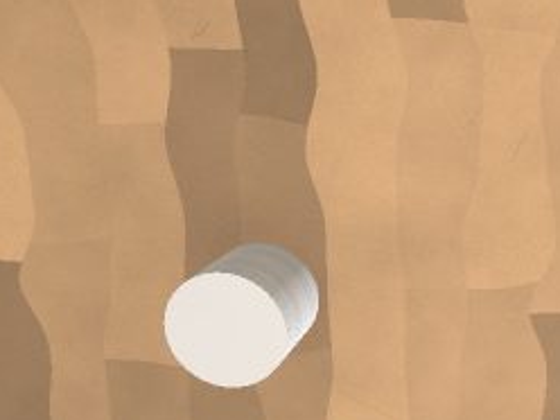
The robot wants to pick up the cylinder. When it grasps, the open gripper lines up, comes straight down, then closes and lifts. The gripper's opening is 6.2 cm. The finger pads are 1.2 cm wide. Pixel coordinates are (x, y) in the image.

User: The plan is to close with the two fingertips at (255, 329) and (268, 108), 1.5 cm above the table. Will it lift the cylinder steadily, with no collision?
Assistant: No.
